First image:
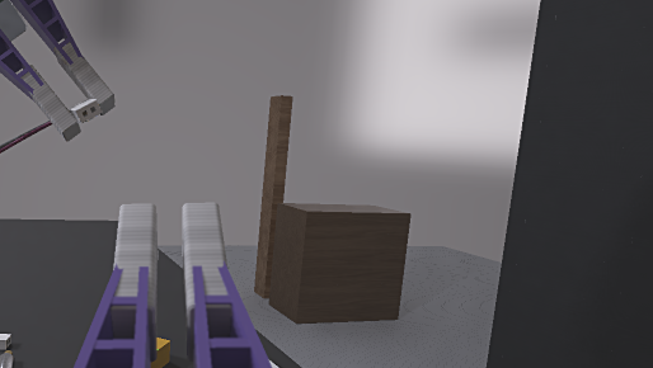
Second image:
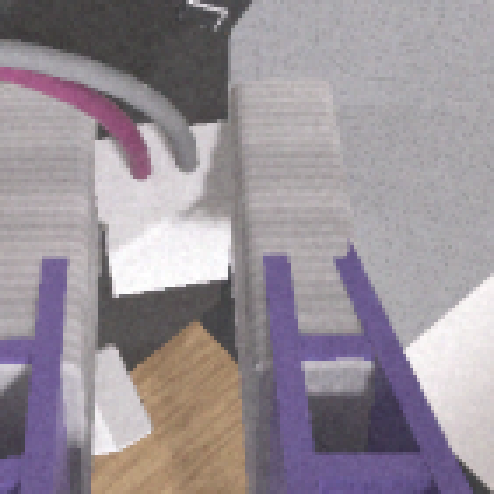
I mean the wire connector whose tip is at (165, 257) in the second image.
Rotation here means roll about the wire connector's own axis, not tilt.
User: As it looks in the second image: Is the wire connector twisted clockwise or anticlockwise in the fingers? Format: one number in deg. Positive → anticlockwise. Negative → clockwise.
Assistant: +9

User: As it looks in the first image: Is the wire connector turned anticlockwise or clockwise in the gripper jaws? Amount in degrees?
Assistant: clockwise, 9 deg

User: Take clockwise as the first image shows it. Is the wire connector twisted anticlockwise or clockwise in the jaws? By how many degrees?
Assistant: clockwise, 9 deg
